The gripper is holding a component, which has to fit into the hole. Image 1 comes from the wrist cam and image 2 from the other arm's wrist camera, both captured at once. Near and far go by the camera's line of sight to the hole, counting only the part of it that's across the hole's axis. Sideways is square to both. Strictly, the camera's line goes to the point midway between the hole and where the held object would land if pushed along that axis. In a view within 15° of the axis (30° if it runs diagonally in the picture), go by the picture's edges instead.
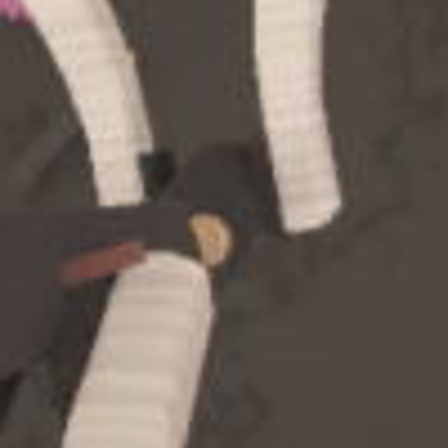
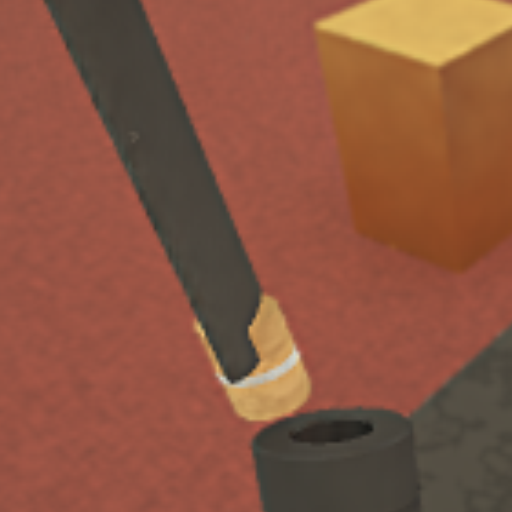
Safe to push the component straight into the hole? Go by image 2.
No. Tilt the component's back end 12° to the right and 16° further from the camera, pivoting on its leading end. Shift the component 5 mm to the right. Then push it straight in.
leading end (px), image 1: [204, 241]
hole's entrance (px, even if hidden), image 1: [186, 249]
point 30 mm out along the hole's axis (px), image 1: [104, 367]
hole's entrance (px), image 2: [333, 429]
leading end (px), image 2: [274, 398]
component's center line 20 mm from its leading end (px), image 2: [180, 188]
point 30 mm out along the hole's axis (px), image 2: [284, 84]
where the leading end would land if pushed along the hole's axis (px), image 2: [280, 436]
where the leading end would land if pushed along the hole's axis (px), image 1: [212, 230]
